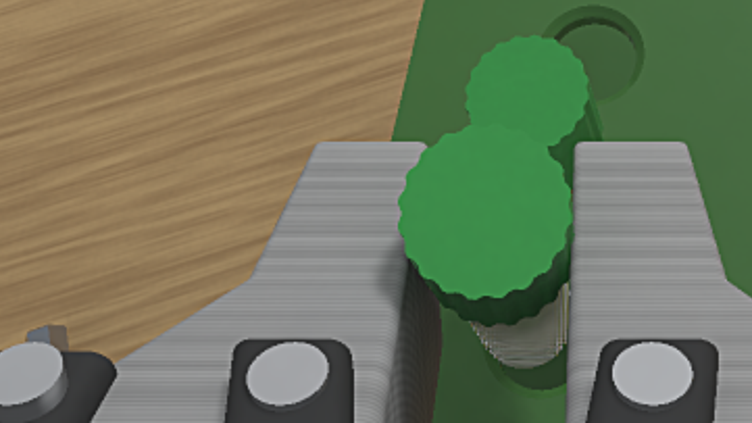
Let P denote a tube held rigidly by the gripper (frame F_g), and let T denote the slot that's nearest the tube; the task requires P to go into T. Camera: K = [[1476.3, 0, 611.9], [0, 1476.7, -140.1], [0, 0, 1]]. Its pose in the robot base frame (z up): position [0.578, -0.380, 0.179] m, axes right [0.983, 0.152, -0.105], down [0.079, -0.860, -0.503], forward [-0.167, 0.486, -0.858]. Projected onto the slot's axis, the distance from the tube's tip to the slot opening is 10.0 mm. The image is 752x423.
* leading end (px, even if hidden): x=525, y=319
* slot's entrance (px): x=541, y=335
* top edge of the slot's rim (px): x=542, y=285
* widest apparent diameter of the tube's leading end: 89 px
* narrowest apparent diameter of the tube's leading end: 85 px
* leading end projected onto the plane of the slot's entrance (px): x=541, y=343

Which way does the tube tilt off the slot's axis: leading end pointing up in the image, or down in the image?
up

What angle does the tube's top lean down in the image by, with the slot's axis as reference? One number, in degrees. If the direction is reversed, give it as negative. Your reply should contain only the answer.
5.3

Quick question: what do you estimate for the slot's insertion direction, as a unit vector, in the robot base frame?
[0.00, 0.00, -1.00]

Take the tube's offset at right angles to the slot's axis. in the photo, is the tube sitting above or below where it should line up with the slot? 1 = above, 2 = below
2

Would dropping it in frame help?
No

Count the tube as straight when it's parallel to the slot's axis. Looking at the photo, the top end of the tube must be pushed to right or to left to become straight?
left

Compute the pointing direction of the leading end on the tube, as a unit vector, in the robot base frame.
[-0.12, 0.07, -0.99]

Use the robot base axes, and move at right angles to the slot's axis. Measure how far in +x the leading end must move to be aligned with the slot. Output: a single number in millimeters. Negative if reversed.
-0.1

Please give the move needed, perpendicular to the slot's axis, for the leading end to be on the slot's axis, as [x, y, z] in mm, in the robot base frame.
[-0.1, 0.7, 0.0]
